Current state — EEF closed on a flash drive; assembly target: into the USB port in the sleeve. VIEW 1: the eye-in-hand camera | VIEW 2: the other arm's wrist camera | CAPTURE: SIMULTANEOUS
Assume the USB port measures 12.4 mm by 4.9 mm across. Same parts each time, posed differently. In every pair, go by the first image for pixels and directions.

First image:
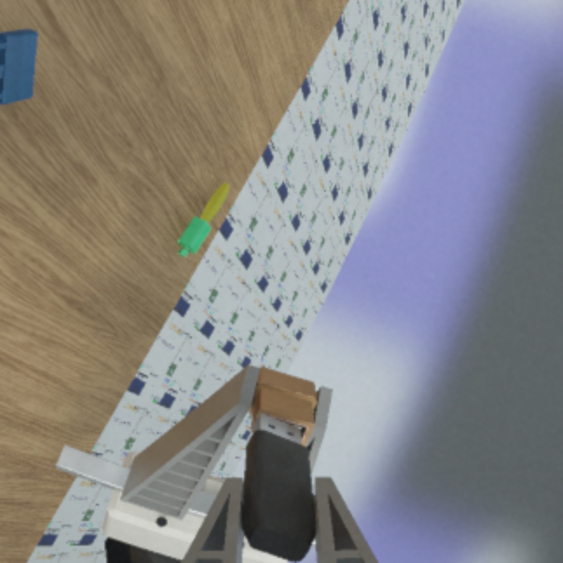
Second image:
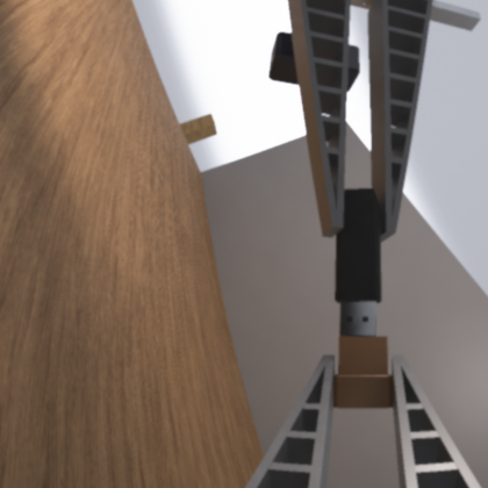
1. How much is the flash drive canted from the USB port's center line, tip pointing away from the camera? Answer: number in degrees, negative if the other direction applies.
2
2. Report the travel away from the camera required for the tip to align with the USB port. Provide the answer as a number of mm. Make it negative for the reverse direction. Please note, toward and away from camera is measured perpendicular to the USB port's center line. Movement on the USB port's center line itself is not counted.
0.6
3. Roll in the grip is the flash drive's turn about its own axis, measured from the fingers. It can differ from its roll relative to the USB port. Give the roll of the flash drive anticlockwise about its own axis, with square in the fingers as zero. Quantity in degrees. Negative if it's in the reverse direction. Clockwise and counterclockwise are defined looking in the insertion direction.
-26

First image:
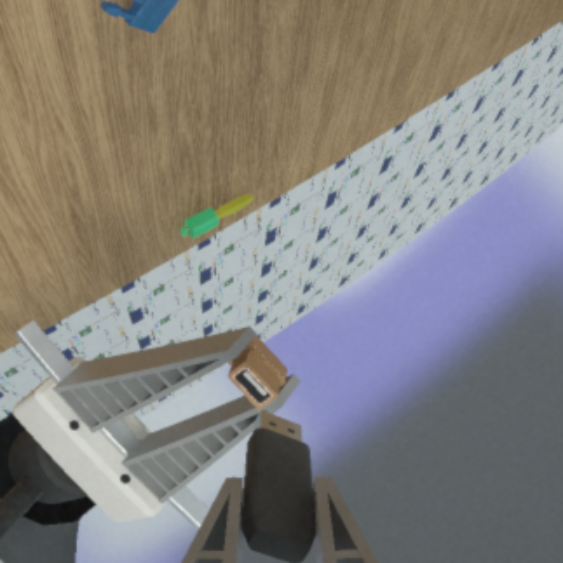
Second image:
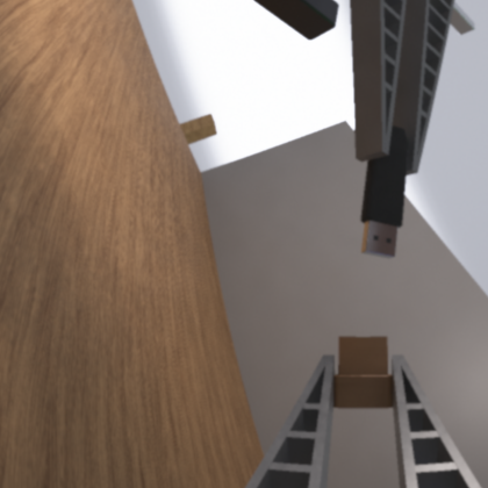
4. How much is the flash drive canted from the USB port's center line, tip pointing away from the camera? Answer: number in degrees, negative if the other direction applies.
-4
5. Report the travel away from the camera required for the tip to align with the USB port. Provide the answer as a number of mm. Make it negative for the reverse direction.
3.7
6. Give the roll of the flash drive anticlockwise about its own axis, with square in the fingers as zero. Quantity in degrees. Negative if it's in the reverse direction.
-25

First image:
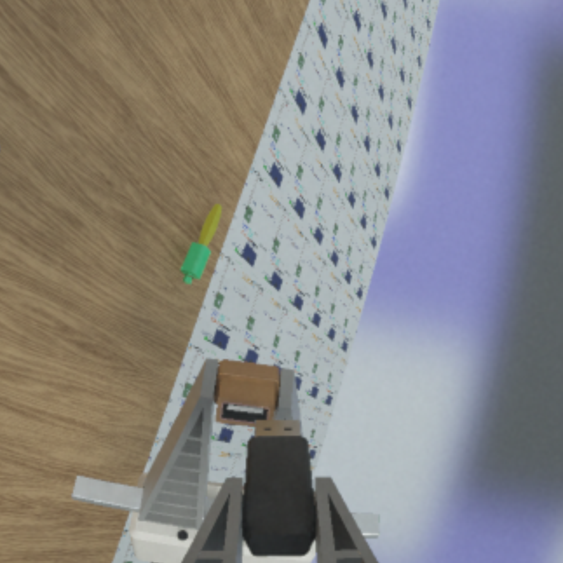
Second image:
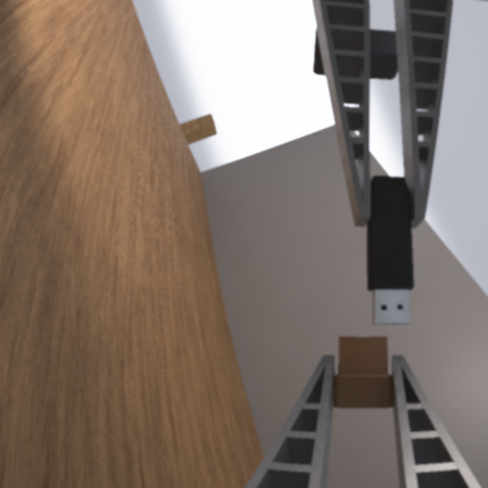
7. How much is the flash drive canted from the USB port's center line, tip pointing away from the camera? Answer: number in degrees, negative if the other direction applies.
0
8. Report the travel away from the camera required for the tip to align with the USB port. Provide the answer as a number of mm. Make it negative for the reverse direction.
-1.5
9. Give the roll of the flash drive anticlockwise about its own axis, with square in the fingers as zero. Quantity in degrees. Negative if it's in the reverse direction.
0
